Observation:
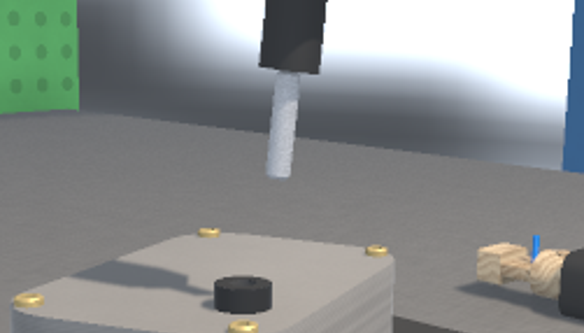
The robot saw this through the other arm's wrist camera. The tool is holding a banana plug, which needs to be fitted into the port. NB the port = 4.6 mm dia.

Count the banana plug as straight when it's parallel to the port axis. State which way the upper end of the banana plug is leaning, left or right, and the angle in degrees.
Right, 5.2 degrees
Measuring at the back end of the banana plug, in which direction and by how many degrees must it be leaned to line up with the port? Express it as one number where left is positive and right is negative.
+5.2°
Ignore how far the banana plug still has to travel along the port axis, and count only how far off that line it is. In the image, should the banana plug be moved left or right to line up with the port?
Left
